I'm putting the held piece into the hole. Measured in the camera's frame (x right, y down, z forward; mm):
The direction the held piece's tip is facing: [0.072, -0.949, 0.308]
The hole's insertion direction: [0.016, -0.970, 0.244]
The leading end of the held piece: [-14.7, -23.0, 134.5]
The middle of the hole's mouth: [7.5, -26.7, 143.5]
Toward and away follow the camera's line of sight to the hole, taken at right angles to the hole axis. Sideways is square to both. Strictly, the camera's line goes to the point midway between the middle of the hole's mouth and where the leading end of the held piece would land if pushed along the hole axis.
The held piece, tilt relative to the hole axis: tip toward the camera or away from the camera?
Away
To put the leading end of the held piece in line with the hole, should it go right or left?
Right
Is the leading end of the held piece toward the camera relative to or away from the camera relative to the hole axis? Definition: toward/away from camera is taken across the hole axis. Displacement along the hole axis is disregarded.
Toward
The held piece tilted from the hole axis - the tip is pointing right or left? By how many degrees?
Right, 3.3°
